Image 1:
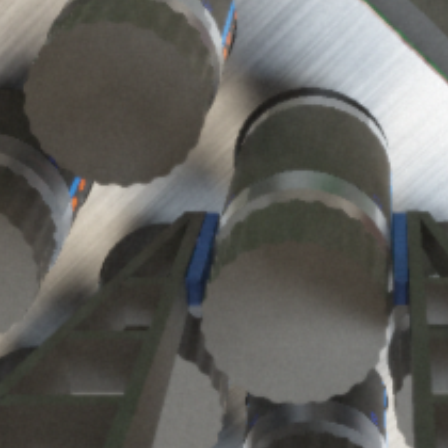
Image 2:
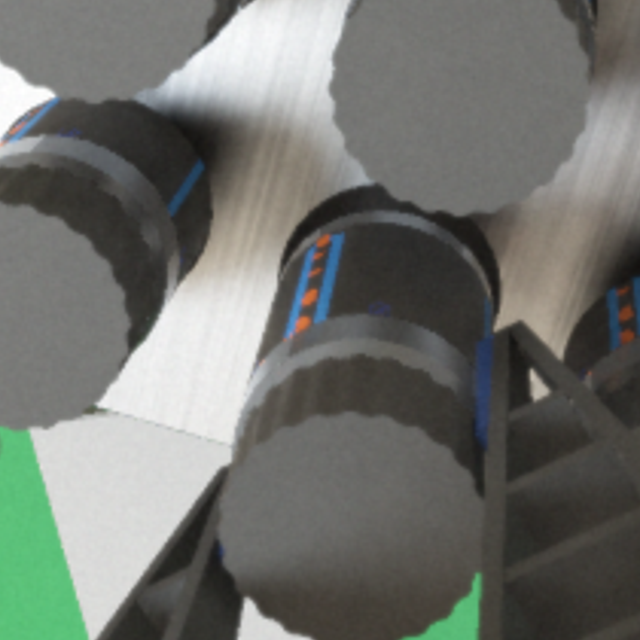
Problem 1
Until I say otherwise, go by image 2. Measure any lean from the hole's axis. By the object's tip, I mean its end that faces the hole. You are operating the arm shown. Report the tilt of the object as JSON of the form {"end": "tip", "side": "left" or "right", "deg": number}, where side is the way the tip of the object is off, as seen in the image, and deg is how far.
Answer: {"end": "tip", "side": "left", "deg": 2}

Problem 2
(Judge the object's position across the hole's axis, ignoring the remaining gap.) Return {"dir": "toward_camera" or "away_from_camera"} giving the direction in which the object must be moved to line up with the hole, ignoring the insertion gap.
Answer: {"dir": "toward_camera"}
